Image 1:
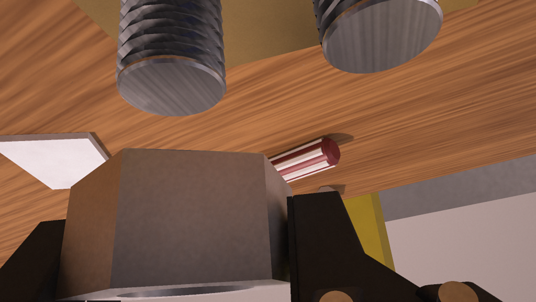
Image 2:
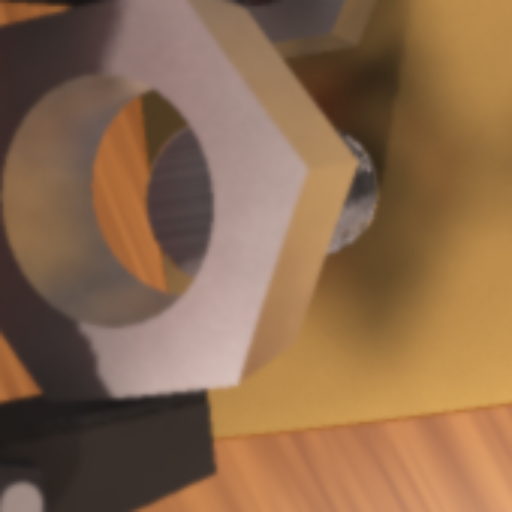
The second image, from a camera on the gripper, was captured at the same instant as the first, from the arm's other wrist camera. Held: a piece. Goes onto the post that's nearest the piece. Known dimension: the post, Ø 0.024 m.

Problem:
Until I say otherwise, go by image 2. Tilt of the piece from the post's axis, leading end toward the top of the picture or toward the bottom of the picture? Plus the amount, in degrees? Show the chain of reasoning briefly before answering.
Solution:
Leading end at [182, 189]
20 mm back along its center line: [103, 201]
If it were straight, that would be at [105, 195]
The difference has a component of 5.7 px toward the bottom of the picture
At about 10.33 px/mm, that's 5.7 / 10.33 = 0.6 mm
Its back end leans asin(0.6 / 20) = 2° that way, so its leading end points toward the top of the picture
=> Up, 2°

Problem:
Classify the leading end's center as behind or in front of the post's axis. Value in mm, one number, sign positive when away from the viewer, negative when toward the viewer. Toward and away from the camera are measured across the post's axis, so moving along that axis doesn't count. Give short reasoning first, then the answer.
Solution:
Image 2: leading end at [182, 189], post at [216, 202]
Image 1: leading end at [189, 186], post at [172, 92]
Let g be the gap along the axis, d the offset away from image 2's camera, and s the offset downward in image 2
s ≈ -2.0 mm
In image 2 it looks 4.0 mm out along the axis: 0.36 g + 0.93 d + 0.02 s = 4.0
In image 1 it looks 19.0 mm out along the axis: 0.85 g - 0.47 d + 0.23 s = 19.0
Solving: g = 20.8 mm, d = -3.7 mm
=> -3.7
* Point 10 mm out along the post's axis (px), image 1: [172, 133]
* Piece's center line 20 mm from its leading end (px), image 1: [188, 289]
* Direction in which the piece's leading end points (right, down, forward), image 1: [-0.07, -0.92, 0.39]
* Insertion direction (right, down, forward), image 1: [-0.10, -0.92, 0.38]
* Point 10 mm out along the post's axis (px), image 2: [189, 205]
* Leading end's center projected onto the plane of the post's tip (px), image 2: [240, 185]
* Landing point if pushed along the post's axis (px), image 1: [188, 99]
